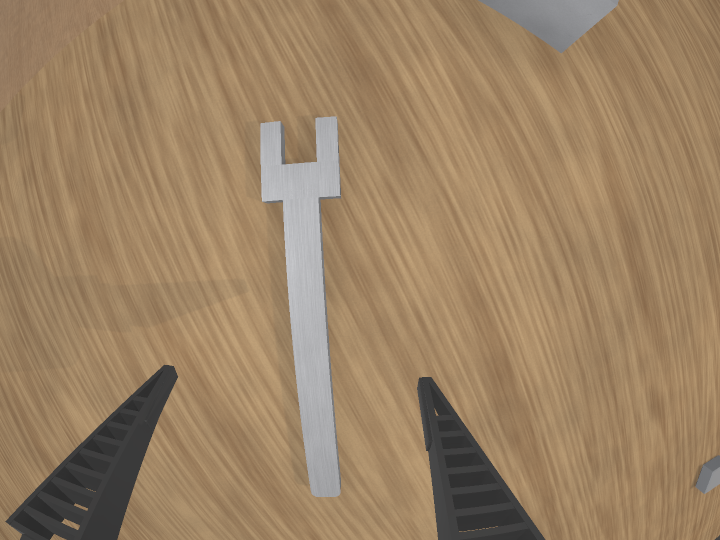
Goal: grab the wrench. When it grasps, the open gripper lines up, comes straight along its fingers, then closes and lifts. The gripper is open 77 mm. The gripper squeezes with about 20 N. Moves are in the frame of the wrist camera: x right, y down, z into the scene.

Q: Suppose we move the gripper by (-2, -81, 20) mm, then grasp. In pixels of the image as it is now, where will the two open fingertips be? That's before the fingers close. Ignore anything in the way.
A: (199, 142) and (403, 138)

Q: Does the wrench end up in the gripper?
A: No

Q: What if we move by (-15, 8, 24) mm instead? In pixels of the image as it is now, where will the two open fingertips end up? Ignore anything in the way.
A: (173, 371) and (367, 383)

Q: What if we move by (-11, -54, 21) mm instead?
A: (176, 213) and (379, 211)

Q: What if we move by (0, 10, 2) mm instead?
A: (181, 397) and (415, 410)

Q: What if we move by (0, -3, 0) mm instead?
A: (175, 362) and (418, 373)

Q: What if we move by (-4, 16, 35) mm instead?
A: (209, 386) and (393, 395)

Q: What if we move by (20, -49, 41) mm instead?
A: (264, 230) and (451, 233)

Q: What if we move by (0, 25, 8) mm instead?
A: (194, 429) and (411, 442)

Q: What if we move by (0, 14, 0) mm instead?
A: (180, 411) and (416, 424)
